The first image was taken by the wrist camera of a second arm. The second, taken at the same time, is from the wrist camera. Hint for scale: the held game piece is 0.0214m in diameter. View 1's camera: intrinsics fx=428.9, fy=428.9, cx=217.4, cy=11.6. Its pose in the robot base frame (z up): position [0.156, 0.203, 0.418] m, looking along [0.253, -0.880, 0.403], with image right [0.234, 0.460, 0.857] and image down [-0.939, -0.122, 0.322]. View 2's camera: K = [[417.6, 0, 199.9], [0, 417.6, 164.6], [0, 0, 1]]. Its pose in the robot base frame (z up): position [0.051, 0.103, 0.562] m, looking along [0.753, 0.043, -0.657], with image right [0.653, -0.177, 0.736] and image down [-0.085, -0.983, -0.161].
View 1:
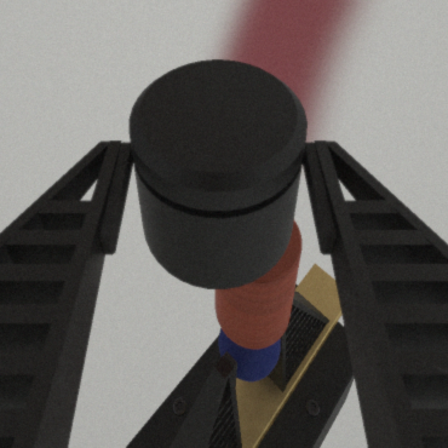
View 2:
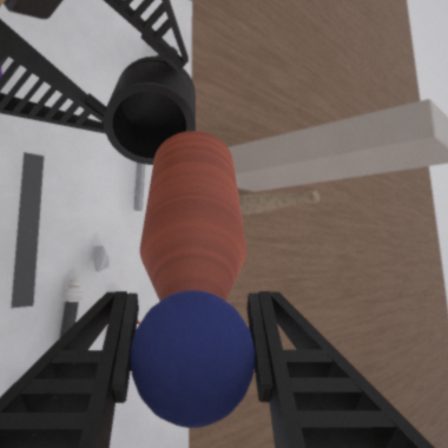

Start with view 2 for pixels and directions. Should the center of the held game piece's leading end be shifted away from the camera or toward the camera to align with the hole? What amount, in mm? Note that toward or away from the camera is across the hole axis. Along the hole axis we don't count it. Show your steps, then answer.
View 2: leading end at (193, 165), hole at (149, 126)
View 1: leading end at (258, 236), hole at (217, 211)
Let g be the gap along the axis, d the offset away from view 2's camera, and s the offset to the right in view 2
s ≈ 13.8 mm
In view 2 it looks 7.8 mm out along the axis: 0.46 g + 0.88 d - 0.1 s = 7.8
In view 1 it looks 5.4 mm out along the axis: 0.56 g - 0.5 d - 0.66 s = 5.4
Solving: g = 24.0 mm, d = -2.1 mm
Final answer: 2.1 mm away
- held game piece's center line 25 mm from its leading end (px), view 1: (253, 289)
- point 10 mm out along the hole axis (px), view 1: (217, 241)
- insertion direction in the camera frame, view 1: [0.00, -0.86, -0.51]
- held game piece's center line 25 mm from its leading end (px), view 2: (193, 226)
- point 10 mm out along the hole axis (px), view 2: (146, 141)
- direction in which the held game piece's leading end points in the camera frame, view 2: [-0.01, -0.53, 0.85]
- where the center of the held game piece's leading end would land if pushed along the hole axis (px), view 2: (193, 125)
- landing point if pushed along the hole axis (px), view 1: (263, 170)

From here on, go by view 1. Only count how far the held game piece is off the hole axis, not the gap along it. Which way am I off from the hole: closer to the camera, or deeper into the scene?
Deeper into the scene.
